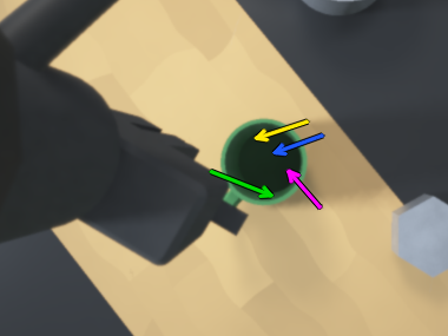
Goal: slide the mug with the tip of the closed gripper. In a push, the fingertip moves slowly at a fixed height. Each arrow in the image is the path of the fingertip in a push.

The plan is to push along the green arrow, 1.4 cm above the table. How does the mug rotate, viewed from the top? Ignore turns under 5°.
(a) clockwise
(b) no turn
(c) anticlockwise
c
